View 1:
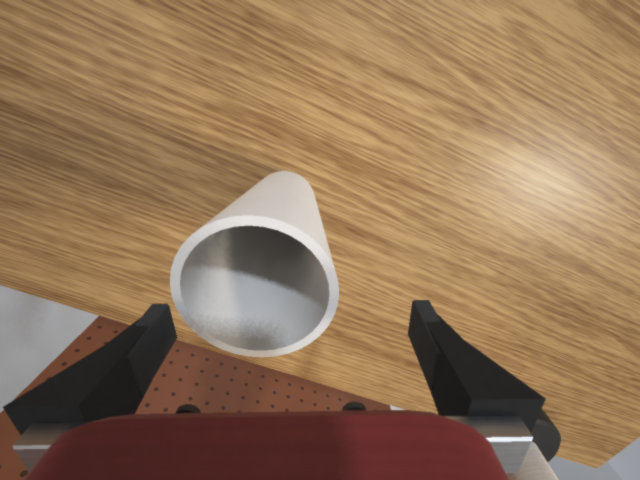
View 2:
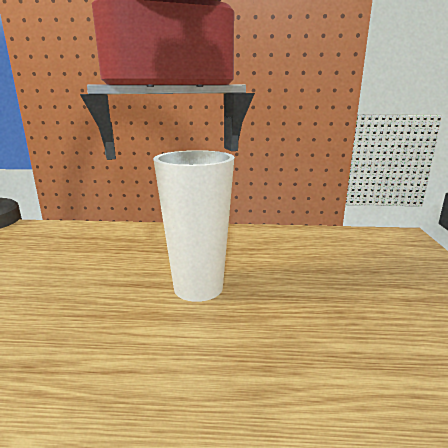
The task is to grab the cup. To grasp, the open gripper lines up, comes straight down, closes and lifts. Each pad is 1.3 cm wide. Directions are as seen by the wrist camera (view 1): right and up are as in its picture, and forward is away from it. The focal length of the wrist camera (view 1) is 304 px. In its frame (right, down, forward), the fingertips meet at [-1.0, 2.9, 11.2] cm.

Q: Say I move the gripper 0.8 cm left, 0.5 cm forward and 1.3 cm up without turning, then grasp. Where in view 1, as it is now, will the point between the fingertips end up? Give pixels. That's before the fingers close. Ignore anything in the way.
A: [273, 282]

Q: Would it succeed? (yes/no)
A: yes

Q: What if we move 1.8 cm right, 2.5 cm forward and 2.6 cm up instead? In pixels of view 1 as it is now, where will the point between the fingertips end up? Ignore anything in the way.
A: [335, 247]

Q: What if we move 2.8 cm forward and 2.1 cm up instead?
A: [297, 257]

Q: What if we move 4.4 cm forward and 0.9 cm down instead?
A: [299, 314]

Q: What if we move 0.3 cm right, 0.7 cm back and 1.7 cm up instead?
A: [297, 274]
